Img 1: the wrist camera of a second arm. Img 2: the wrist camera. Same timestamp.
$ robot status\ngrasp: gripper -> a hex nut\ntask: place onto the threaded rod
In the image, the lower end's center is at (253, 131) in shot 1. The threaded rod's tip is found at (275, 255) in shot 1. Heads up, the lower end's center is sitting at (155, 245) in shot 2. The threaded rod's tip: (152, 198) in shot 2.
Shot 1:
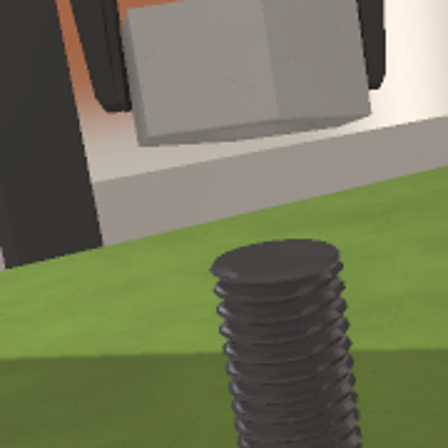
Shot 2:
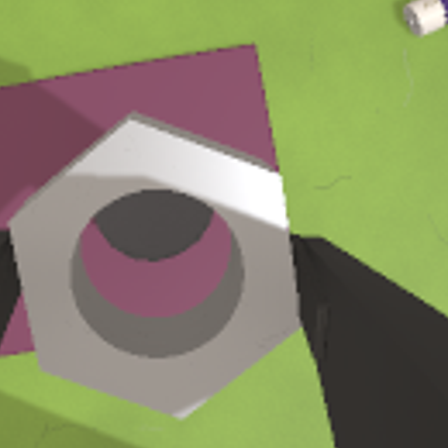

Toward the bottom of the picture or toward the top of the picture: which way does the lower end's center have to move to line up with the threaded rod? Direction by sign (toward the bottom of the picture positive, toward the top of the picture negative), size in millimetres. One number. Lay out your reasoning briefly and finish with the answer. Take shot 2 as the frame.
Lower end at (155, 245), threaded rod at (152, 198)
Gap along the axis ≈ 21.2 mm
Pushed straight on, it lands at (156, 245)
Its miss has a component of 47.1 px toward the bottom of the picture
Scale that way ≈ 5.35 px/mm
Offset = 47.1 / 5.35 = 8.8 mm
So: -8.8

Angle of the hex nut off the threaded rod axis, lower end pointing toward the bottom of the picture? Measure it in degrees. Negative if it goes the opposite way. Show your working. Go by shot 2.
Lower end at (155, 245)
20 mm back along its center line: (157, 274)
If it were straight, that would be at (155, 245)
The difference has a component of 29.4 px toward the bottom of the picture
At about 7.11 px/mm, that's 29.4 / 7.11 = 4.1 mm
Its rear end leans asin(4.1 / 20) = 12° that way, so its lower end points toward the top of the picture
So: -12
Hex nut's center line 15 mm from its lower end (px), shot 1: (240, 47)
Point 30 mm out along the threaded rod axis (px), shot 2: (150, 188)
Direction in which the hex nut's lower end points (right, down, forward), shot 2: [-0.01, -0.21, 0.98]
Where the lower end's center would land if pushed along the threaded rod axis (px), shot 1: (268, 243)
